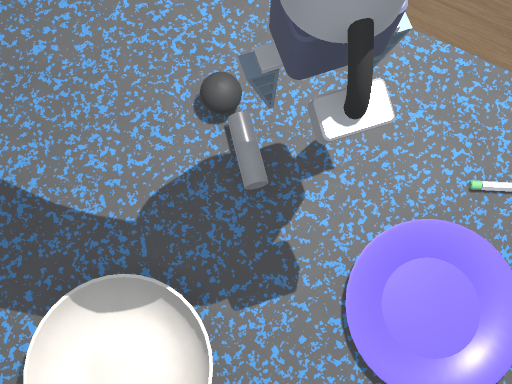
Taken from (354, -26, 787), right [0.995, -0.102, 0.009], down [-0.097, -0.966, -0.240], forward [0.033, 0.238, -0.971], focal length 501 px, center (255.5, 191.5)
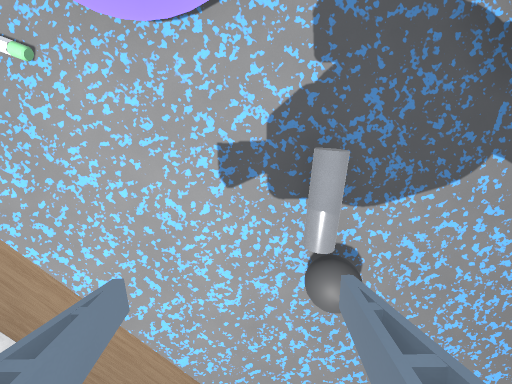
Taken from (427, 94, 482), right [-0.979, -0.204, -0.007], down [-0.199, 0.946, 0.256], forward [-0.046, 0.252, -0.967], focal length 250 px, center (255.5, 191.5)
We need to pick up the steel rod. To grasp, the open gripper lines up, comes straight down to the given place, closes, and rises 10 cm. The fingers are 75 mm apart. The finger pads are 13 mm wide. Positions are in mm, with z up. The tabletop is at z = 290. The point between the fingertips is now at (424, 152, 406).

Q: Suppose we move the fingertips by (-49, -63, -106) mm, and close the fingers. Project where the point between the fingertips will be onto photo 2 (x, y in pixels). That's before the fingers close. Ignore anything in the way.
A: (331, 133)

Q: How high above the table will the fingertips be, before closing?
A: 10 mm

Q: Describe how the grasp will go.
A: The fingers miss it, and close on air.
